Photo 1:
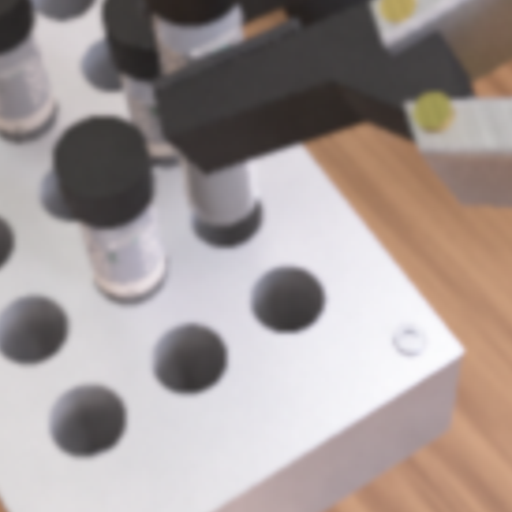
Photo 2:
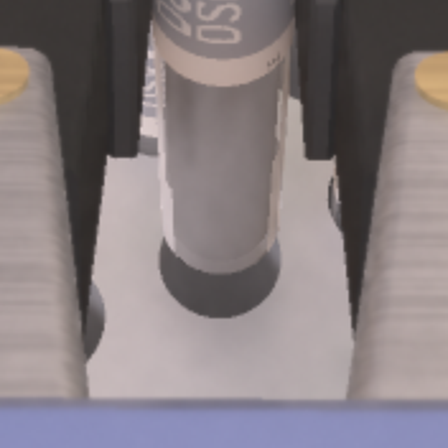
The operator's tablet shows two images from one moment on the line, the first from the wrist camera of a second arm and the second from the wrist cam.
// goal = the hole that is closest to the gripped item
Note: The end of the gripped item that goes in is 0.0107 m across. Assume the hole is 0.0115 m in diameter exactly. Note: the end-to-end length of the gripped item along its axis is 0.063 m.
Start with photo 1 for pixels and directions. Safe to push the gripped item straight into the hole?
Yes. It's lined up and straight, so slide it straight in.
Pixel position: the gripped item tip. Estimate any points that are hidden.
(221, 196)
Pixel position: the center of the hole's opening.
(226, 215)
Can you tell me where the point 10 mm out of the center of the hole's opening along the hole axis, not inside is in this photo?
(222, 184)
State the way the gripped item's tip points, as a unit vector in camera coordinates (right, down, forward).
[0.04, 0.52, 0.85]
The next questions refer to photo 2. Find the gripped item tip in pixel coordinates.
(220, 222)
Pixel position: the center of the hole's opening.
(220, 257)
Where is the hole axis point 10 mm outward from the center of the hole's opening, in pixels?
(220, 205)
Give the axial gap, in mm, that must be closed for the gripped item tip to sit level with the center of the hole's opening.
6.3 mm
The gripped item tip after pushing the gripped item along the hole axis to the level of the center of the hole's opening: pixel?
(220, 254)
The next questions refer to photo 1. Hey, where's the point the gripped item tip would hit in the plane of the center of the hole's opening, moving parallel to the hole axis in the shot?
(224, 216)
